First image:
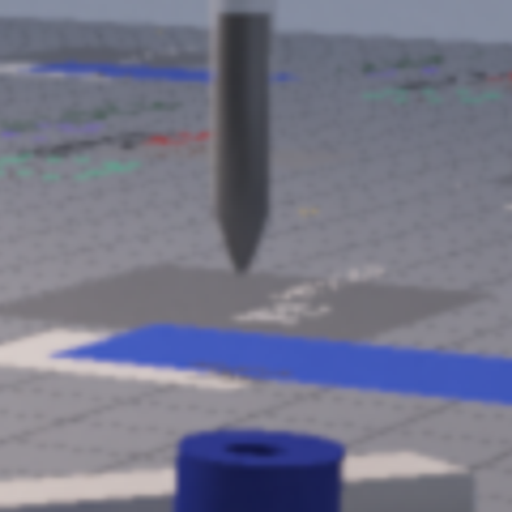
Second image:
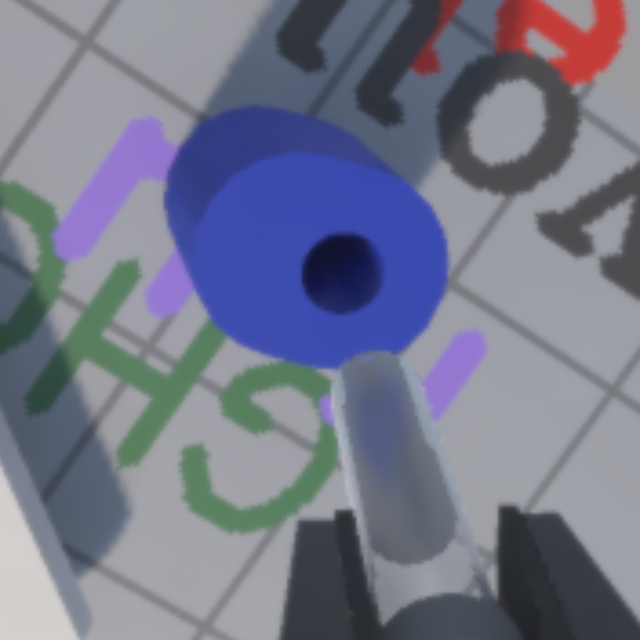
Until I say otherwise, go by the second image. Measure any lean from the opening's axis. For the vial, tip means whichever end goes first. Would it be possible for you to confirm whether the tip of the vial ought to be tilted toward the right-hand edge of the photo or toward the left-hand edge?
It ought to be tilted toward the left-hand edge.
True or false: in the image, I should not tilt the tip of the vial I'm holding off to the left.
False
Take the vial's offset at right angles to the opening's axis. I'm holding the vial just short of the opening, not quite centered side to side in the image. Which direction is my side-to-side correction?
Rightward.
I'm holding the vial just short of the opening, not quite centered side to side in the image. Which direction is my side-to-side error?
Leftward.
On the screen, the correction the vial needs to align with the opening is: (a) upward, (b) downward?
(a) upward
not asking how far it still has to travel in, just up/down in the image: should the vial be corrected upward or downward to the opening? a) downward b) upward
b
